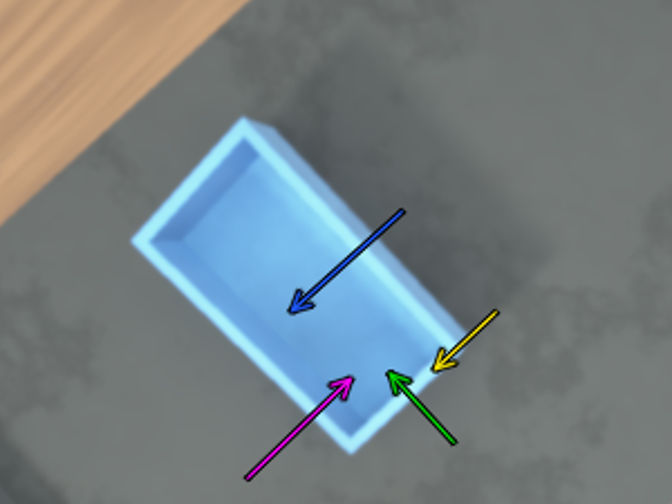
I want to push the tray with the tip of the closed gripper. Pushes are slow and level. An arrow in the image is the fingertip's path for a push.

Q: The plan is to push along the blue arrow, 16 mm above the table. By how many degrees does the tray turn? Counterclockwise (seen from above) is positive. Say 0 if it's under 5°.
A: 0
